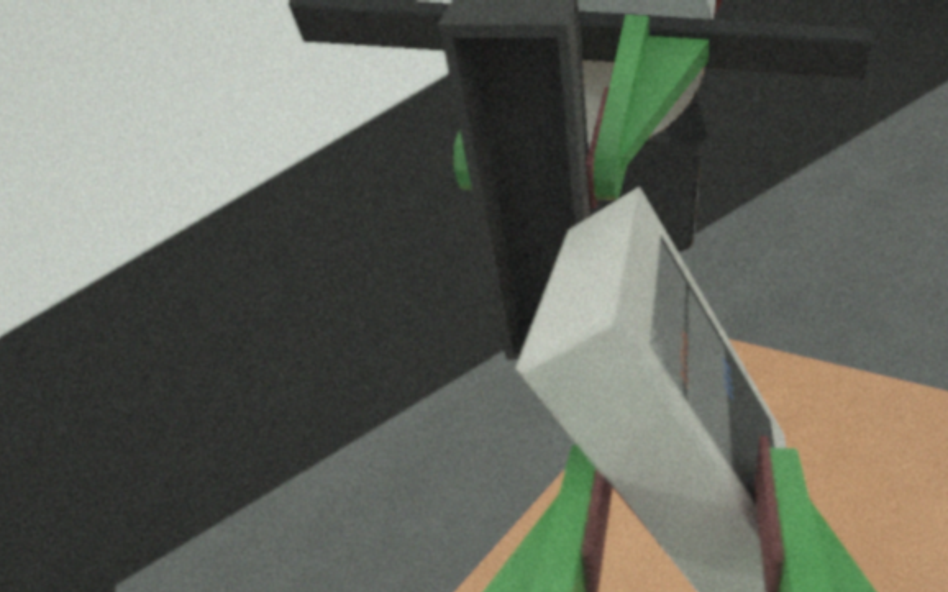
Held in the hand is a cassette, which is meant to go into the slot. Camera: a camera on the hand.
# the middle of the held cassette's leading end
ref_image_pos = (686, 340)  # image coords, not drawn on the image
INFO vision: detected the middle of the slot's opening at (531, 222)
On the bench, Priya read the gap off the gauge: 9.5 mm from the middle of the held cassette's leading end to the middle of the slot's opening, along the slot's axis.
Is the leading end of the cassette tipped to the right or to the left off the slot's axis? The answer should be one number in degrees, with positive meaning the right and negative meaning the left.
4
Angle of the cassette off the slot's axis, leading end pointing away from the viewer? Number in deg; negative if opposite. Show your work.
If it were straight, the cassette would be seen about 37° from end-on
It's seen about 28° from end-on
Its tail end leans 37 - 28 = 9° toward the viewer, so its leading end points away from the viewer
So: 9
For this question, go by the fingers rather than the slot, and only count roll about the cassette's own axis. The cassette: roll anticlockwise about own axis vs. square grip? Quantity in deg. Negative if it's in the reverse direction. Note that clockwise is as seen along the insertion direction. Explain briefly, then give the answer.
Across its leading end, its midline runs from (657, 354) to (716, 324)
Square in the fingers, that would run from (652, 339) to (720, 340)
So it's rolled about 30° anticlockwise
So: 30
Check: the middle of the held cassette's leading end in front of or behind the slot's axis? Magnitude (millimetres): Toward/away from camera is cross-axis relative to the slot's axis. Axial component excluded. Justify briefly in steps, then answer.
Leading end at (686, 340), slot at (531, 222)
Gap along the axis ≈ 9.5 mm
Pushed straight in, it lands at (684, 311)
Its miss has a component of 77.7 px away from the viewer
Scale that way ≈ 4.63 px/mm
Offset = 77.7 / 4.63 = 16.8 mm
So: Behind, 16.8 mm
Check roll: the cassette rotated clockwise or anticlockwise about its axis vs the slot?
Anticlockwise
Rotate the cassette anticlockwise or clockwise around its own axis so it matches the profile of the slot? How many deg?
Clockwise, 31°
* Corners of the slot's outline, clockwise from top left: (452, 37), (557, 37), (587, 352), (513, 353)
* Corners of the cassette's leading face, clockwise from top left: (575, 230), (638, 191), (778, 431), (724, 455)
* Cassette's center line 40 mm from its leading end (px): (684, 465)
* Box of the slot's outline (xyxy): [452, 37, 587, 353]
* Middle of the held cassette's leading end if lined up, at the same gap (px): (526, 250)
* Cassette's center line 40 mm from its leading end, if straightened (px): (697, 496)
